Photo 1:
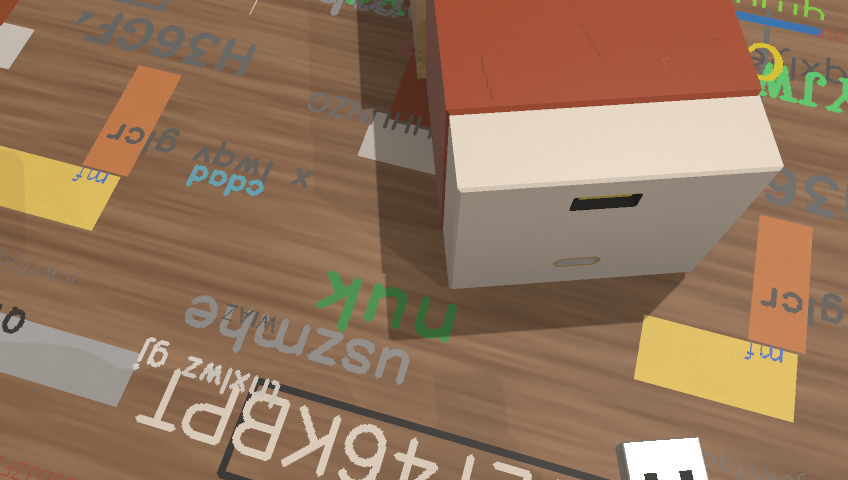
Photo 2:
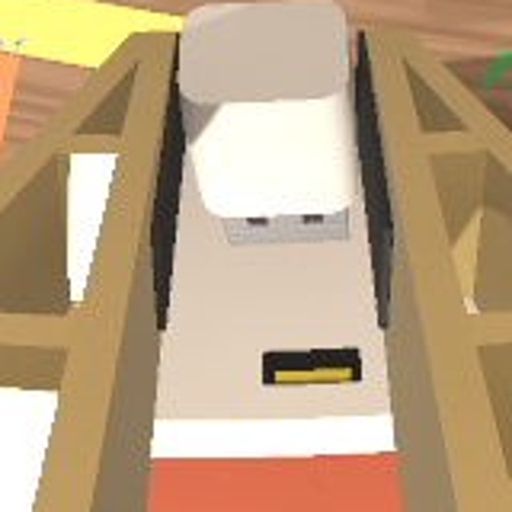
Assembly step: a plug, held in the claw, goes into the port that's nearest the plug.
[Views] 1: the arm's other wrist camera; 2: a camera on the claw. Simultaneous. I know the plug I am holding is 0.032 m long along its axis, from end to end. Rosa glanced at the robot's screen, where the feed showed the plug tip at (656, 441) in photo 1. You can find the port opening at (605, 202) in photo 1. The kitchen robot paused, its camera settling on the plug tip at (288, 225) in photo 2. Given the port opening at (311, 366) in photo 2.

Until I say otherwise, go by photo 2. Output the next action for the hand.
It's lined up and straight, so push it straight in.

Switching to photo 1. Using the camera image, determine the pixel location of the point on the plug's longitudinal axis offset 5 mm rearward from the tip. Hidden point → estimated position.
(663, 475)

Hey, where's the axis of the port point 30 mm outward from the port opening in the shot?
(640, 365)

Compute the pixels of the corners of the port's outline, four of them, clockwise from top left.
(573, 198), (644, 193), (636, 206), (568, 211)

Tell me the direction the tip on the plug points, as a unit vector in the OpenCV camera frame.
[-0.07, -0.90, 0.43]

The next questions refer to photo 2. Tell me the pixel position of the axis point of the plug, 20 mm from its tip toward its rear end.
(273, 124)

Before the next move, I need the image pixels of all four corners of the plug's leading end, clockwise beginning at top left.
(229, 208), (348, 203), (349, 242), (228, 247)

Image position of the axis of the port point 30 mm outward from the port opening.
(296, 274)

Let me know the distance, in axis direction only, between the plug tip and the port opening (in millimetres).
41.9

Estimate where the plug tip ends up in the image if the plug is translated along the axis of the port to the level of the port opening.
(311, 366)

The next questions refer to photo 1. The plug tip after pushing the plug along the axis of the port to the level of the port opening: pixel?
(605, 202)
